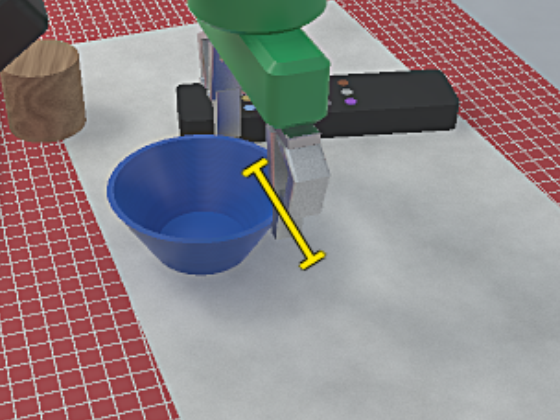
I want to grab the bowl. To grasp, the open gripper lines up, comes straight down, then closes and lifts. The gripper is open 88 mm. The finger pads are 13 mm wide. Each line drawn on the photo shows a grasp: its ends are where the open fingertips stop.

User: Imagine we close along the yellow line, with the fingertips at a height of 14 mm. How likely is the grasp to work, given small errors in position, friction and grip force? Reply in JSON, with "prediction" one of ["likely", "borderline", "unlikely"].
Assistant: {"prediction": "unlikely"}
